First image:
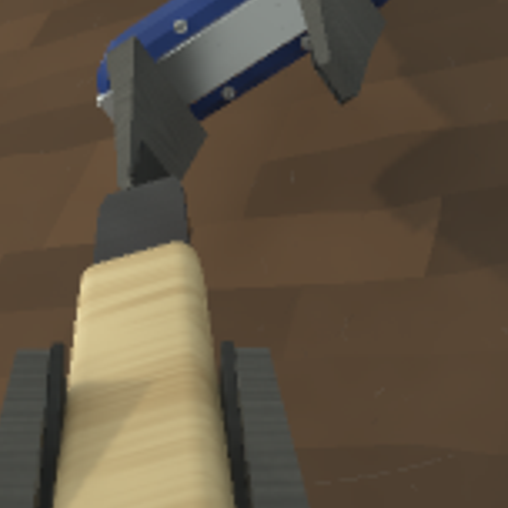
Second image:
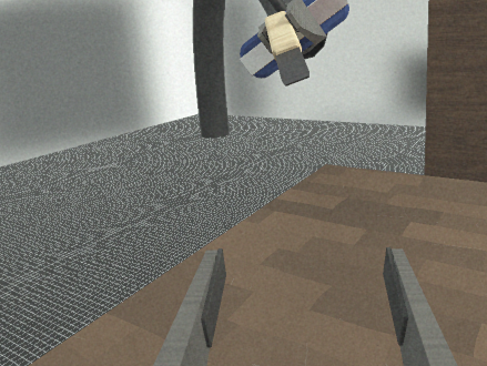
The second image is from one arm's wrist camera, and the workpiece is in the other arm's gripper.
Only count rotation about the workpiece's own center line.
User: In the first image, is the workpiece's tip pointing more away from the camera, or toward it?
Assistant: Away

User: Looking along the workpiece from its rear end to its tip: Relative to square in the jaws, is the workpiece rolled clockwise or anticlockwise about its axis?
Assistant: Anticlockwise

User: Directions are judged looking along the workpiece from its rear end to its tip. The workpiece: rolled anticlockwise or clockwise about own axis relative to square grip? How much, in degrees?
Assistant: Anticlockwise, 16°

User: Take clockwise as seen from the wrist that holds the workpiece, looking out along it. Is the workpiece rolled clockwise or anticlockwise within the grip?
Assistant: Anticlockwise

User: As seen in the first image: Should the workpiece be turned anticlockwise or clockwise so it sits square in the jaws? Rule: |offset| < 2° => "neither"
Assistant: Clockwise
